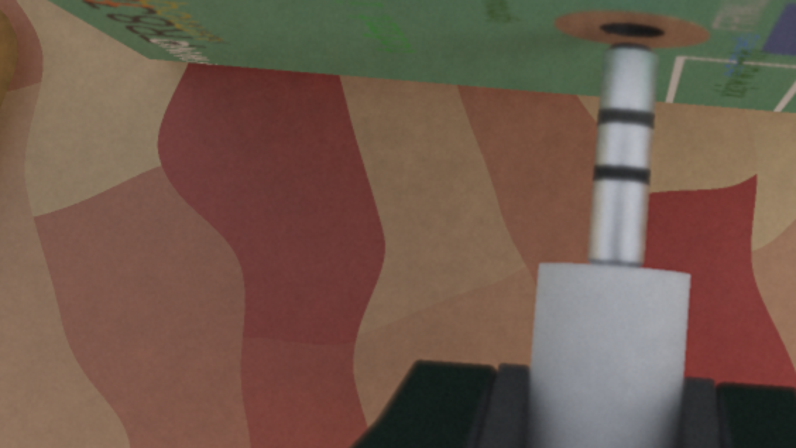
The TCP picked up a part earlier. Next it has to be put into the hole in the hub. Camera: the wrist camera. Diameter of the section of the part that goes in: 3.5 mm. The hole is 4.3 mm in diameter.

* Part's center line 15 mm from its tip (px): x=613, y=286

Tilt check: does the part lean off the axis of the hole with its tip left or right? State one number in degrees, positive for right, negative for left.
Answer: 0
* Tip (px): x=631, y=46
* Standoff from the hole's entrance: 1 mm
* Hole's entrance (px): x=632, y=29
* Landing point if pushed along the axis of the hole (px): x=632, y=29
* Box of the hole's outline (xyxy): [598, 21, 665, 37]
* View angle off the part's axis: 78°

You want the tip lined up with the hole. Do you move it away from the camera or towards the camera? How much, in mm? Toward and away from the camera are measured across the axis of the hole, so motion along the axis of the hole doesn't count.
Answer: 0 mm
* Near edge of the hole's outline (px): x=632, y=22
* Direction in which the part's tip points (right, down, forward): [0.07, -0.99, 0.14]
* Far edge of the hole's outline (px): x=631, y=36
